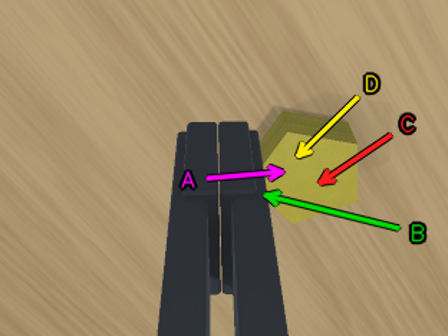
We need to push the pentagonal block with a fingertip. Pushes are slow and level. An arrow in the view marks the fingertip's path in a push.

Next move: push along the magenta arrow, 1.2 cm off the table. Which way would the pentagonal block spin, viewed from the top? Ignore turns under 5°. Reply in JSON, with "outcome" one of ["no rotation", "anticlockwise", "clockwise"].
{"outcome": "no rotation"}
